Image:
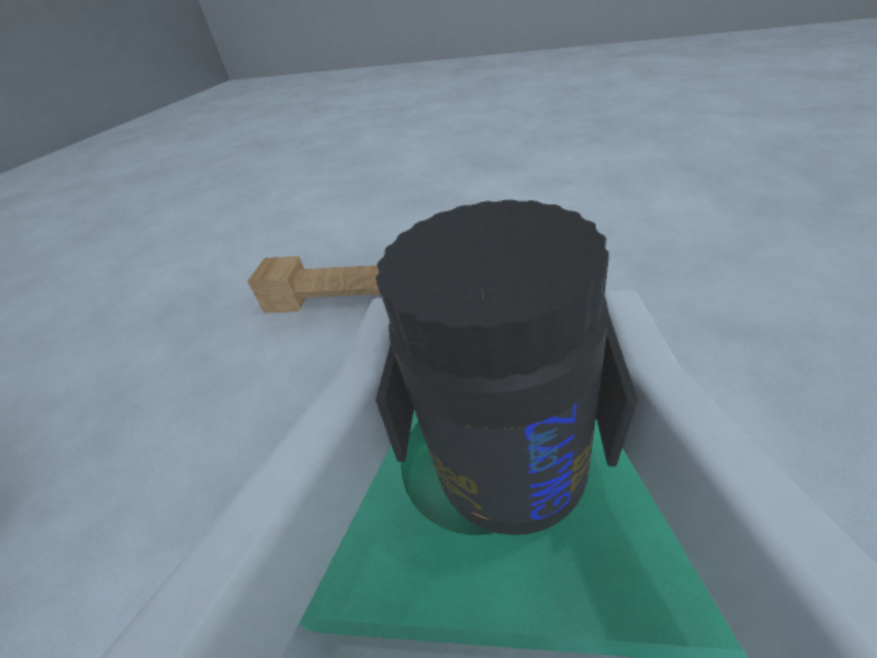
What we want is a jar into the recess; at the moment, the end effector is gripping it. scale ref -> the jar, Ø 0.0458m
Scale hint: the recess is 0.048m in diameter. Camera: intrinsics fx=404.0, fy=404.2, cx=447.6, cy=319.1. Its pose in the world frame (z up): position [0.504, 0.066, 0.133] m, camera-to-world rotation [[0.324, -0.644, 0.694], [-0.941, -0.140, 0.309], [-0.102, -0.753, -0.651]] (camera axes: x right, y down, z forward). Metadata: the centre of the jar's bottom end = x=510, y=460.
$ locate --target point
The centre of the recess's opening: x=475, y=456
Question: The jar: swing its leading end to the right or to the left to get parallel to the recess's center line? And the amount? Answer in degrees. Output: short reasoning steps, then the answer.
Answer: Leading end at x=510, y=460
50 mm back along its center line: x=497, y=346
If it were straight, that would be at x=510, y=345
The difference has a component of 12.9 px to the left
At about 4.37 px/mm, that's 12.9 / 4.37 = 3.0 mm
Its rear end leans asin(3.0 / 50) = 3° that way, so its leading end points to the right
Final answer: left, 3°
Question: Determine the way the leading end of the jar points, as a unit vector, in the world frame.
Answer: [0.02, -0.06, -1.00]
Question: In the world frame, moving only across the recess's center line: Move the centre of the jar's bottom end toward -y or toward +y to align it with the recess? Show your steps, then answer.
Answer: Move to the right ≈ -11.2 mm, along [0.29, -0.96, 0.00]
Move away from the viewer ≈ 2.5 mm, along [0.96, 0.29, 0.00]
y: -11.2 × -0.96 + 2.5 × 0.29 = 11.5 mm
Final answer: +y
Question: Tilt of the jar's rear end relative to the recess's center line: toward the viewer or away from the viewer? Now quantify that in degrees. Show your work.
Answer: Leading end at x=510, y=460
50 mm back along its center line: x=497, y=346
If it were straight, that would be at x=510, y=345
The difference has a component of 0.3 px away from the viewer
At about 3.07 px/mm, that's 0.3 / 3.07 = 0.1 mm
Its rear end leans asin(0.1 / 50) = 0° that way
Final answer: 0°
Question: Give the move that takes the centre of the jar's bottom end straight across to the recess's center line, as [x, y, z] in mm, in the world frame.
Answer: [-0.9, 11.4, 0.0]
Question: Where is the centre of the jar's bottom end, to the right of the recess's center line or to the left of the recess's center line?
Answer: right
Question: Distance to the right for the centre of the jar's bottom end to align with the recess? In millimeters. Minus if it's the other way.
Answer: -11.2
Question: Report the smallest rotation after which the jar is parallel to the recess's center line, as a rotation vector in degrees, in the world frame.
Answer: [3, 1, 0]
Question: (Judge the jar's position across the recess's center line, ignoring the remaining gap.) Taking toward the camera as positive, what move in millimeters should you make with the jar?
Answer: -2.5 mm
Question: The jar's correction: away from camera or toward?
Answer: Away from the camera.
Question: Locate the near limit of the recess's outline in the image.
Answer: x=476, y=535
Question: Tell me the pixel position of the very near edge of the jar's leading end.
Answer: x=517, y=530
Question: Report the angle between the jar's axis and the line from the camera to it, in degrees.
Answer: 30°
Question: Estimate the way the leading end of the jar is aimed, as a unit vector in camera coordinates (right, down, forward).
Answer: [0.16, 0.75, 0.64]
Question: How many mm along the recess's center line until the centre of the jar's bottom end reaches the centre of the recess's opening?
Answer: 1.4 mm
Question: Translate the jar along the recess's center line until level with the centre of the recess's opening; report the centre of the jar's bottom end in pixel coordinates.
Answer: x=510, y=462
